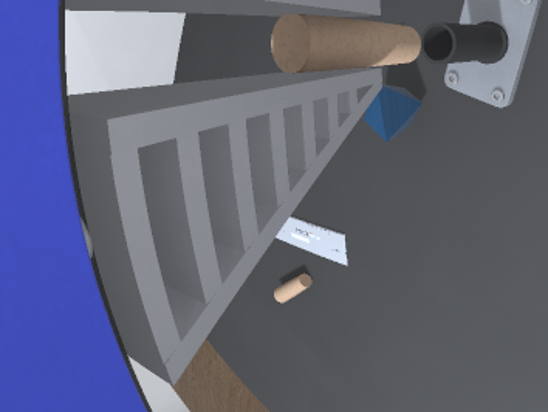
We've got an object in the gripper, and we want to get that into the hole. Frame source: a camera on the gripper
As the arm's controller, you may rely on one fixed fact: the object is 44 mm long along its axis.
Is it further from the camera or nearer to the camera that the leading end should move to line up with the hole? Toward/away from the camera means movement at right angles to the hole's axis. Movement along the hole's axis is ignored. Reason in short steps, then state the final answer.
Leading end at [405, 44], hole at [437, 43]
Gap along the axis ≈ 40.2 mm
Pushed straight in, it lands at [468, 43]
Its miss has a component of 30.4 px nearer to the camera
Scale that way ≈ 2.32 px/mm
Offset = 30.4 / 2.32 = 13.1 mm
So: Further
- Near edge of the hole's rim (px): [452, 43]
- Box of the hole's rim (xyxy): [423, 26, 452, 60]
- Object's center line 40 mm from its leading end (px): [304, 43]
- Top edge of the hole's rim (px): [437, 26]
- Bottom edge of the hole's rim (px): [437, 60]
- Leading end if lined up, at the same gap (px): [370, 44]
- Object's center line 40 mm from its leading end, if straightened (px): [302, 46]
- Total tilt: 1 degree
